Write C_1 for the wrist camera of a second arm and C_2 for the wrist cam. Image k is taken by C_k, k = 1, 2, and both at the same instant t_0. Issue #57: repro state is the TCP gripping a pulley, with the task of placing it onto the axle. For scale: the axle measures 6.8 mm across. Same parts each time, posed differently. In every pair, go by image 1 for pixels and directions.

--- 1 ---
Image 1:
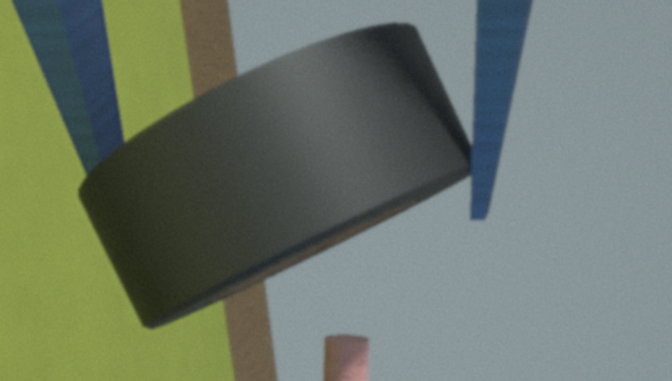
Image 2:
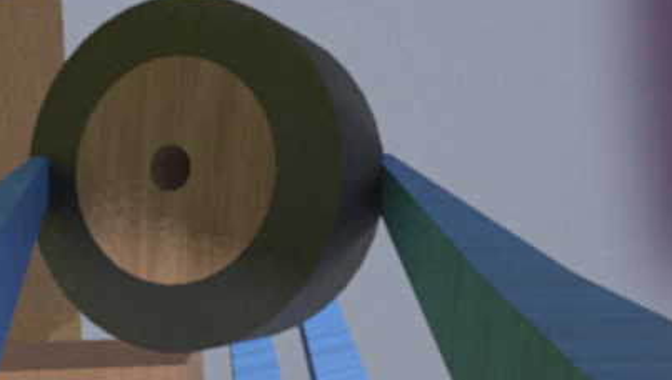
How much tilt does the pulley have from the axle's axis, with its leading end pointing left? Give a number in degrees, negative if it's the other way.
-27.5

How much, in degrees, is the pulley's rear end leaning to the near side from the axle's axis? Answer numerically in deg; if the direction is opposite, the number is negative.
-7.0

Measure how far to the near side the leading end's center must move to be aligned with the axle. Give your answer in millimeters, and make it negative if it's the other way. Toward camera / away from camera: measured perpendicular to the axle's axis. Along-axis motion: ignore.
-2

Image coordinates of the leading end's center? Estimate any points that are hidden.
(313, 251)

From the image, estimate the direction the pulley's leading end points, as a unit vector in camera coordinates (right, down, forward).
[0.44, 0.90, 0.06]

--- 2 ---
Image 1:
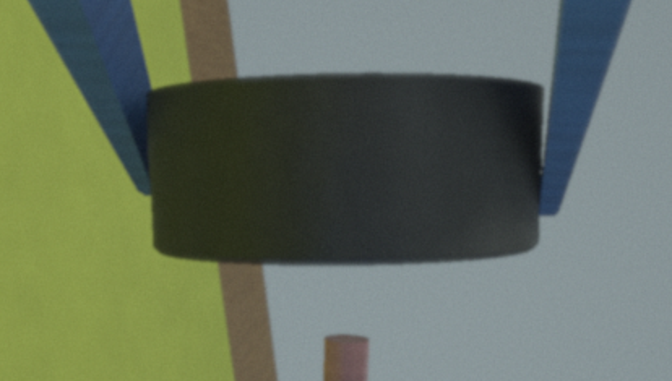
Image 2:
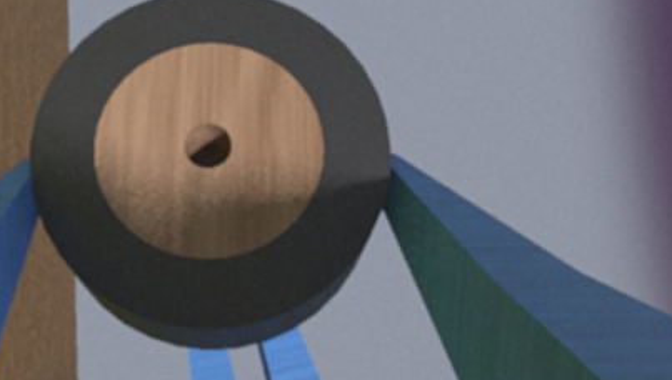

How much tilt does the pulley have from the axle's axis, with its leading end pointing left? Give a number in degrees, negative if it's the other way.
-2.2

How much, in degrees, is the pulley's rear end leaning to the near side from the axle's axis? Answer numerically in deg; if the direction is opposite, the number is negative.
-0.6

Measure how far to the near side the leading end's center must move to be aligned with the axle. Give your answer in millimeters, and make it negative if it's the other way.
-6

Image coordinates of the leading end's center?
(344, 247)

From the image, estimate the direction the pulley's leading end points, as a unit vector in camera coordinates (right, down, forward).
[0.01, 0.98, 0.18]

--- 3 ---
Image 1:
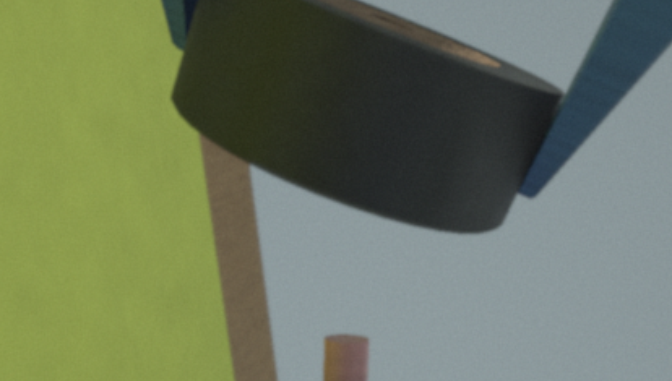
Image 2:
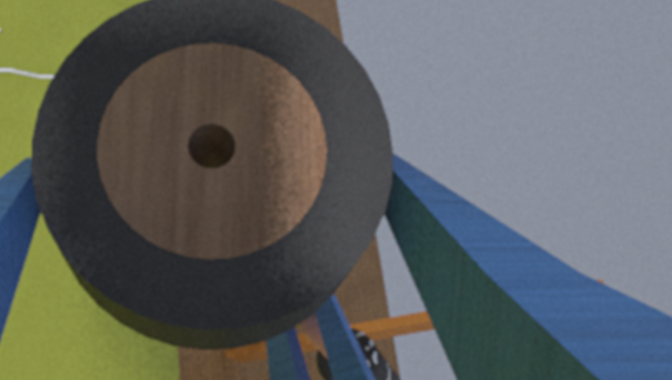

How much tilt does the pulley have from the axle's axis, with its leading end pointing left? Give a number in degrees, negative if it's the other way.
19.1

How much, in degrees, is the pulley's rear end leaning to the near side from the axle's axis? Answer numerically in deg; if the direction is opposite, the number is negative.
12.8

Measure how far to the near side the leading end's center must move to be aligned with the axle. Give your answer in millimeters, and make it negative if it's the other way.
7

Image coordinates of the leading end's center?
(339, 157)

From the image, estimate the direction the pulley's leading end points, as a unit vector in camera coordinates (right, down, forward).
[-0.34, 0.85, 0.40]

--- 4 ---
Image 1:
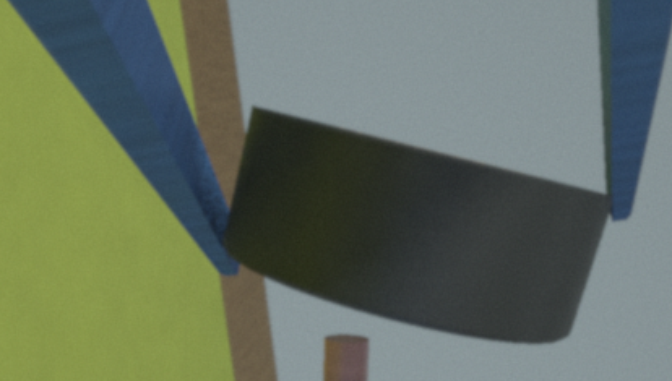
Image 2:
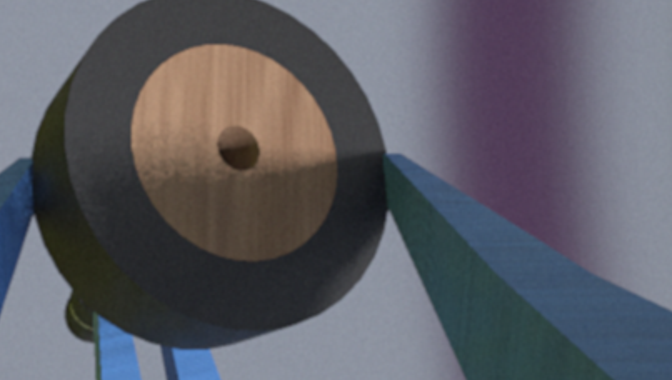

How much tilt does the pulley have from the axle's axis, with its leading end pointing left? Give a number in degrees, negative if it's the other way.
12.3

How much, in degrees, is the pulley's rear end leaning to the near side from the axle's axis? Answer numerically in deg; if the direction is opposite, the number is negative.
2.0

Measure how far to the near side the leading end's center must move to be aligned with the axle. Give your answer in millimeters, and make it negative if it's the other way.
2

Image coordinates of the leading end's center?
(394, 286)

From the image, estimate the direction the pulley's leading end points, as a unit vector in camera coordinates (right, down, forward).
[-0.24, 0.94, 0.24]

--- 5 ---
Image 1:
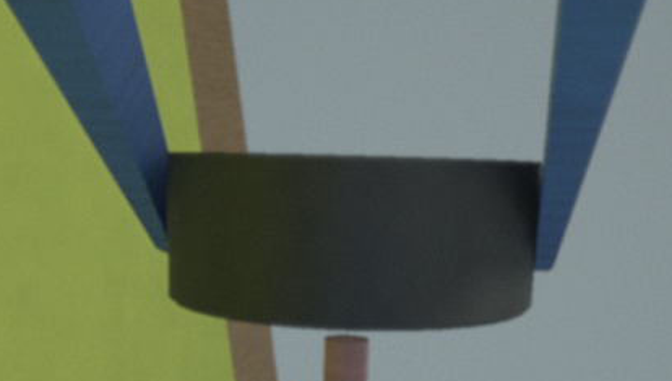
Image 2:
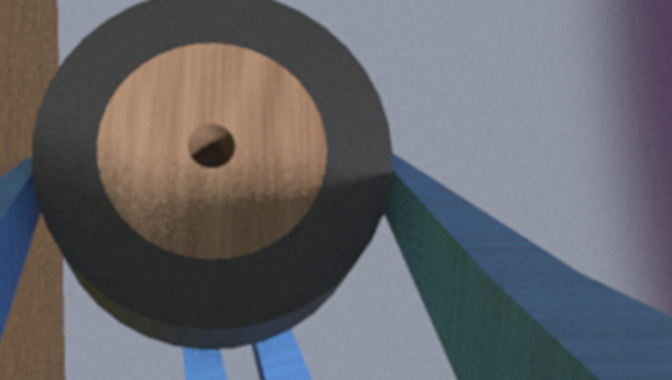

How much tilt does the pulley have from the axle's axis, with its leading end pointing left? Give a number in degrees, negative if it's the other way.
0.0

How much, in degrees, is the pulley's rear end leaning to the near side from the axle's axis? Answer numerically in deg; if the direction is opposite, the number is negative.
0.0

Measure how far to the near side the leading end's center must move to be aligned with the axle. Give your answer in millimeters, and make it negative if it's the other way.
0

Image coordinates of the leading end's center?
(348, 299)

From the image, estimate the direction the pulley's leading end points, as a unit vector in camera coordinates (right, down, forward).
[-0.03, 0.98, 0.20]

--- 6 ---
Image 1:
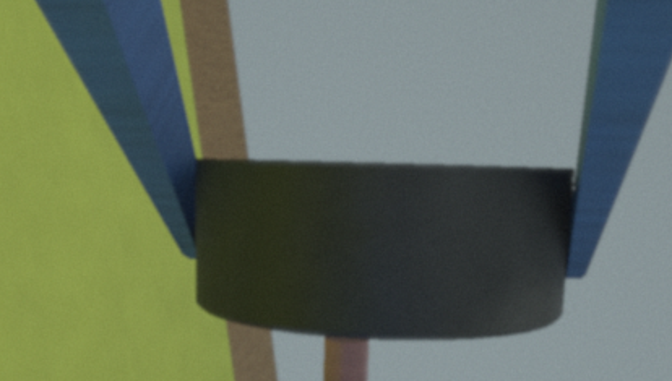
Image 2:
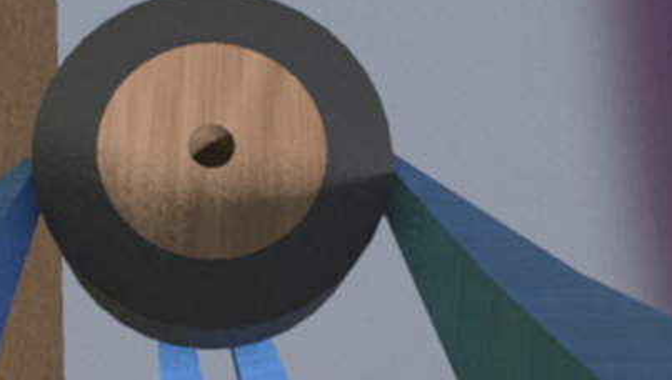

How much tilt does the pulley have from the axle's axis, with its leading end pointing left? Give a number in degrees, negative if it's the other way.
0.0

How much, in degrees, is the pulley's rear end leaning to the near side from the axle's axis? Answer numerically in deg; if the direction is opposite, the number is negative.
0.0

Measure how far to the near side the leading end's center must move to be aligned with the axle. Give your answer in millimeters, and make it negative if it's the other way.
-1

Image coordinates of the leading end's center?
(376, 306)

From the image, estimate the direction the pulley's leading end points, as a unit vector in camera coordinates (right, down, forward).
[-0.03, 0.98, 0.20]
